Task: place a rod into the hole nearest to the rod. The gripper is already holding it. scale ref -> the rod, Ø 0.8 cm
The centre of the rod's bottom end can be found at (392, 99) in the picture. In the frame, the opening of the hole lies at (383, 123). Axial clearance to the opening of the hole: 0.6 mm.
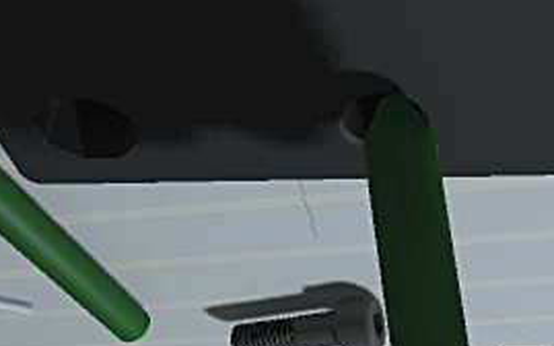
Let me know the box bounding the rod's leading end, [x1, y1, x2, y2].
[381, 94, 404, 104]

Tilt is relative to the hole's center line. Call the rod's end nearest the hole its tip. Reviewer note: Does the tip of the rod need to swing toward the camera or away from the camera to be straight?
The tip needs to swing 19° away from the camera.

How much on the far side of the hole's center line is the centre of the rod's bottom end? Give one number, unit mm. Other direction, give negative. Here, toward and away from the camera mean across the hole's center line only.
-5

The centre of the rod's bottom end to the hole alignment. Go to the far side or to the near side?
Far side

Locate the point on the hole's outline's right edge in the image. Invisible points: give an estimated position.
(423, 124)

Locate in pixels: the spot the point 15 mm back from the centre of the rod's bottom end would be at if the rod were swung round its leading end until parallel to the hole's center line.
(391, 213)

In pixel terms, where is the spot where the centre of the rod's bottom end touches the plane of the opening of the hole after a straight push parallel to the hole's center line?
(392, 95)

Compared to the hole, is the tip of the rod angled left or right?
Left.

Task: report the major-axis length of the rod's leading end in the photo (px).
24

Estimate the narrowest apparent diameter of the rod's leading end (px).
9

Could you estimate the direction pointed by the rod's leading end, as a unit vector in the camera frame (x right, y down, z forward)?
[-0.14, -0.96, 0.24]
